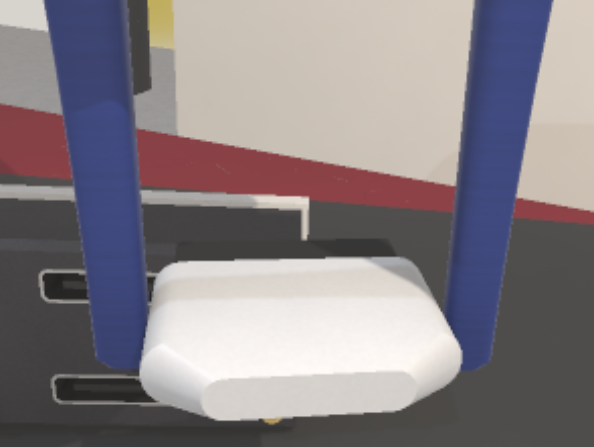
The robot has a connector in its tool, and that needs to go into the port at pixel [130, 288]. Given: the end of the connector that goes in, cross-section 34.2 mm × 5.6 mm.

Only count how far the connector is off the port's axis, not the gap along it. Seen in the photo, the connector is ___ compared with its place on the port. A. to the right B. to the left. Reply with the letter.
A

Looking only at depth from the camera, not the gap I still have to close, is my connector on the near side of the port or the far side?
It's on the near side.

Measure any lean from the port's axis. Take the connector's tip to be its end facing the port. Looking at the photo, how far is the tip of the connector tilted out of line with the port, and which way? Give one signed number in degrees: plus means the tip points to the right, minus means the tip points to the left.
-5°

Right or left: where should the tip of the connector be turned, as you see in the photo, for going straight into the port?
right

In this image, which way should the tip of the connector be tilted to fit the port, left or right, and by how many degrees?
Right, 5 degrees
